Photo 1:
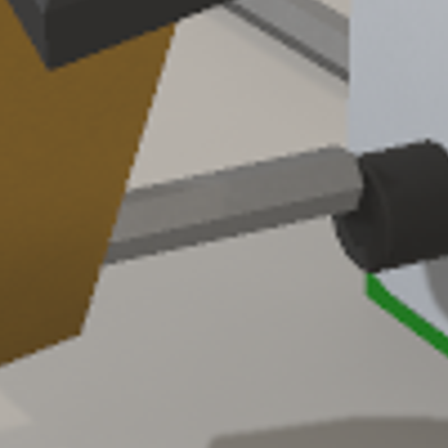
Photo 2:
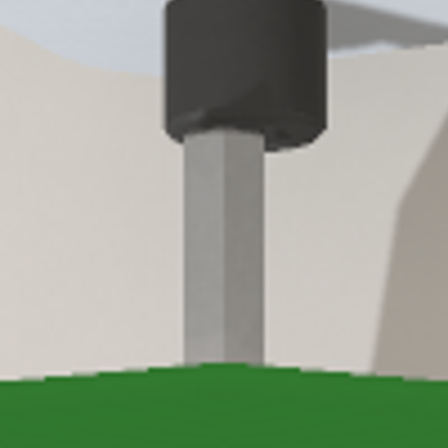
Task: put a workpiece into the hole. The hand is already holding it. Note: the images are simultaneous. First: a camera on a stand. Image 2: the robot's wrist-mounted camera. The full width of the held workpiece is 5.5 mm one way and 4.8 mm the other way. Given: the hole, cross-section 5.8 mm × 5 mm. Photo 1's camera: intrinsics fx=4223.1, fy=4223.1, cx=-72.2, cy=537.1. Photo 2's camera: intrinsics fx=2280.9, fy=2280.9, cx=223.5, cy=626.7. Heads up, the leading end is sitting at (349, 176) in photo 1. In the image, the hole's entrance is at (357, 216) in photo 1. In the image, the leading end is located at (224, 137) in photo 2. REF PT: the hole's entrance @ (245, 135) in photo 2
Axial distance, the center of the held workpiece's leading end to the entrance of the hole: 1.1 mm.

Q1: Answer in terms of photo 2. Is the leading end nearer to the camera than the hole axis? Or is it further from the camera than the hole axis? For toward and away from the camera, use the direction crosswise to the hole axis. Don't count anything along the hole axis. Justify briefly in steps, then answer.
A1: Photo 2: leading end at (224, 137), hole at (245, 135)
Photo 1: leading end at (349, 176), hole at (357, 216)
Let g be the gap along the axis, d the offset away from photo 2's camera, and s the offset to the right in photo 2
s ≈ -1.3 mm
In photo 2 it looks 0.1 mm out along the axis: 0.97 g + 0.25 d = 0.1
In photo 1 it looks -3.3 mm across the axis (down is positive): 0.6 d + 0.8 s = -3.3
Solving: g = 1.1 mm, d = -3.8 mm
Final answer: Nearer
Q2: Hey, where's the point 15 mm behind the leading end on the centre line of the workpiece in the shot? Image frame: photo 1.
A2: (187, 212)
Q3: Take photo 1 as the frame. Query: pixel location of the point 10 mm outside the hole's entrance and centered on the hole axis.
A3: (250, 240)
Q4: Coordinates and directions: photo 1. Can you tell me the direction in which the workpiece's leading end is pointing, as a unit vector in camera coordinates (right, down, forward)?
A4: [0.91, -0.22, 0.36]
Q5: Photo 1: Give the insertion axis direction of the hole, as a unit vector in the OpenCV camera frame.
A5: [0.91, -0.22, 0.36]
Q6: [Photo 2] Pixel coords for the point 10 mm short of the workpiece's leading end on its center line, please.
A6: (224, 307)
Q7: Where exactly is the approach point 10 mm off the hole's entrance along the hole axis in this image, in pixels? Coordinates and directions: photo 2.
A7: (245, 299)
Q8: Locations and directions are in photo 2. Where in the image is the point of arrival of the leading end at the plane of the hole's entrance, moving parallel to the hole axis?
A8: (224, 118)
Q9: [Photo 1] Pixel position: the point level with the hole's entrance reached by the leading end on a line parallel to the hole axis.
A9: (361, 173)
